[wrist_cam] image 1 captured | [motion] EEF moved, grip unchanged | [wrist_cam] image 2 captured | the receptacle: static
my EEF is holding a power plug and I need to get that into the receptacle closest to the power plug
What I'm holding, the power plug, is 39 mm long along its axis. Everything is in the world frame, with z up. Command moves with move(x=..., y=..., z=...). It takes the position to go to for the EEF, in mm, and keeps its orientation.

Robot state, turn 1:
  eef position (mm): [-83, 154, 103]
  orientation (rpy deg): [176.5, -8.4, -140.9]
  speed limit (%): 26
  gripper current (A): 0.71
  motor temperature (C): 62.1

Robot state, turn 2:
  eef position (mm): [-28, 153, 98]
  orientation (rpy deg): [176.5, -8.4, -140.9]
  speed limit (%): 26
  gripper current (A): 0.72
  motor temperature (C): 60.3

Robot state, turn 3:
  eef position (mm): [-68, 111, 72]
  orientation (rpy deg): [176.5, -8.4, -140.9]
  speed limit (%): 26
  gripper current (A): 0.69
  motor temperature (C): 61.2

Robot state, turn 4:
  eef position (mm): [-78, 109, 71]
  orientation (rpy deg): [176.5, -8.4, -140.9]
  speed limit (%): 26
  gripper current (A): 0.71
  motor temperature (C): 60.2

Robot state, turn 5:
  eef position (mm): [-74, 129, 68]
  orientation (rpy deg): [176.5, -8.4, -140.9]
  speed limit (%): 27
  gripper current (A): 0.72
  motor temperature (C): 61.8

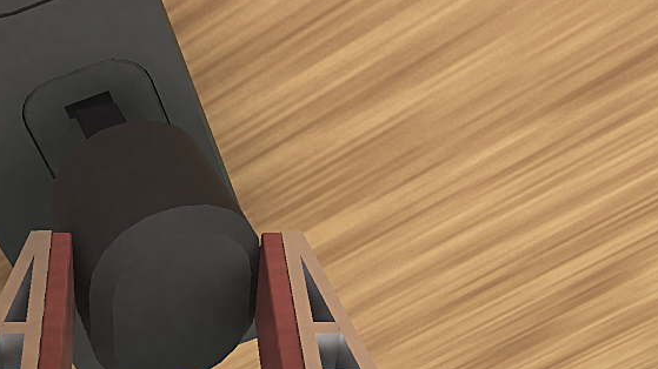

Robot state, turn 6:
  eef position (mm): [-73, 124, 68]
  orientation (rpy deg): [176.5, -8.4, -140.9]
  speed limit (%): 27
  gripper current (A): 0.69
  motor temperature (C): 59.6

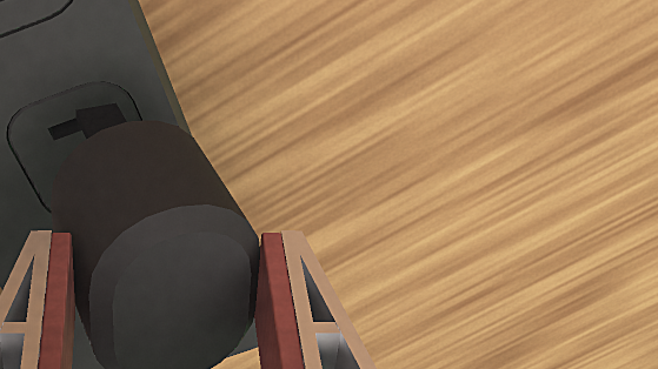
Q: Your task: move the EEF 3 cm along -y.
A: move(x=-73, y=94, z=68)
